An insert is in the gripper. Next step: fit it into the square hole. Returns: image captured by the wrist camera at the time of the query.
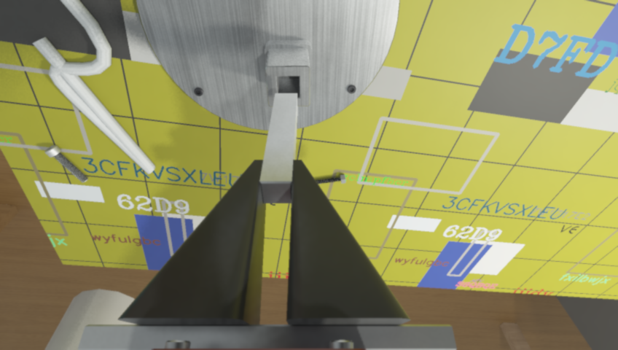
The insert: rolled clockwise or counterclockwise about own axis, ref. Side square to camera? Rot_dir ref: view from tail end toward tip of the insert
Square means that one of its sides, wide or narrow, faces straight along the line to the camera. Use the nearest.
Counterclockwise

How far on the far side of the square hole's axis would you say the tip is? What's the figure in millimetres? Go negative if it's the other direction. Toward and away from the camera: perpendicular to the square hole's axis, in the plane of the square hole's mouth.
2.6

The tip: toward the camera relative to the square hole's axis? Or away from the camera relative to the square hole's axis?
Away

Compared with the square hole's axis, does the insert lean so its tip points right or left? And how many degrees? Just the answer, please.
Right, 2°

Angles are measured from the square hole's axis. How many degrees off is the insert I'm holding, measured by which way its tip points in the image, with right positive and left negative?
2°
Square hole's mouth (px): (288, 87)
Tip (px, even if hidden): (286, 102)
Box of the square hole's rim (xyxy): [276, 76, 299, 98]
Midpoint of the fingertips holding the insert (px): (279, 168)
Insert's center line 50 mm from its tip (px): (279, 172)
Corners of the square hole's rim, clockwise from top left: (276, 76), (299, 76), (299, 97), (277, 98)
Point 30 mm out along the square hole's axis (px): (287, 118)
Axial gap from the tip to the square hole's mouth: 10.5 mm
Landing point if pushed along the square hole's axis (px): (287, 92)
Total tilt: 2°
